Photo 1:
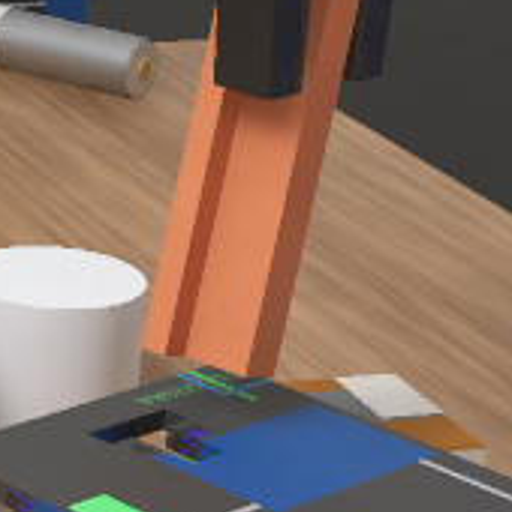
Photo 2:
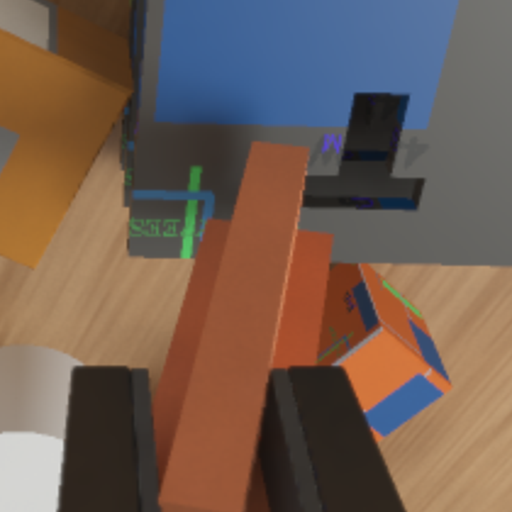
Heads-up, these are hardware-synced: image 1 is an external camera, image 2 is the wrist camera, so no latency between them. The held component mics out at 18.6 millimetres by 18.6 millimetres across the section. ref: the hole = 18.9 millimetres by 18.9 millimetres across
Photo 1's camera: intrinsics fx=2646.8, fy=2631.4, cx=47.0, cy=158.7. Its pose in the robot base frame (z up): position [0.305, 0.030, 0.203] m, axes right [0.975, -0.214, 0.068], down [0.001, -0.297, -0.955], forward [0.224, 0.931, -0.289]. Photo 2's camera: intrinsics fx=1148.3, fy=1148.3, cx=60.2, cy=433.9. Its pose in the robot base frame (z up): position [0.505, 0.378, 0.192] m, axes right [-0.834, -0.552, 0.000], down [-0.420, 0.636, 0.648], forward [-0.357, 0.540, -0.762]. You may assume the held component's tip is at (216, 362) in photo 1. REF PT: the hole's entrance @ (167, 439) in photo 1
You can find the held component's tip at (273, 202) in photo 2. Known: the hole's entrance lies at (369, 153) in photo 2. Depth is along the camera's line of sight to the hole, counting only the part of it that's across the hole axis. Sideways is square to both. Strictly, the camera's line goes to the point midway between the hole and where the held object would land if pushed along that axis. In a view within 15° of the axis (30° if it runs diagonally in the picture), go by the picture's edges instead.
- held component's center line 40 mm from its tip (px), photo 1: (268, 133)
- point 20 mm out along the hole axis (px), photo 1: (177, 326)
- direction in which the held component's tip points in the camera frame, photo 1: [-0.21, 0.97, 0.09]
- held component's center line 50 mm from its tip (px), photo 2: (224, 425)
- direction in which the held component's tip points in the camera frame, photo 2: [0.24, -0.65, 0.72]
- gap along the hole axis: 9.0 mm
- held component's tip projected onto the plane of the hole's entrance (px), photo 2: (264, 173)
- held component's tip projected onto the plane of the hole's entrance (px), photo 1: (212, 411)

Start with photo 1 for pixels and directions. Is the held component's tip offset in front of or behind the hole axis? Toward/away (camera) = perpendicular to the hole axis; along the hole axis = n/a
behind

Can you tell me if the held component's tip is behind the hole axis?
yes

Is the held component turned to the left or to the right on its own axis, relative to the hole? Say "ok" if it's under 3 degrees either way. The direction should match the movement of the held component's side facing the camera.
ok

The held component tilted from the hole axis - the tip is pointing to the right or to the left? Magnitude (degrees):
left, 7.3 degrees

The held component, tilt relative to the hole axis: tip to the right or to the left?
left

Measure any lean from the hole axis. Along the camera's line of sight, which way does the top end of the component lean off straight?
Away from the camera

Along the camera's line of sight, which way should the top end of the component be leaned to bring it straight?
Toward the camera

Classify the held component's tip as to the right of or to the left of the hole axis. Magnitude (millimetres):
right, 7.1 mm

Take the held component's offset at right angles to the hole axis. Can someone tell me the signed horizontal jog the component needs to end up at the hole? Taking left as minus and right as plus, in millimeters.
-7.1 mm
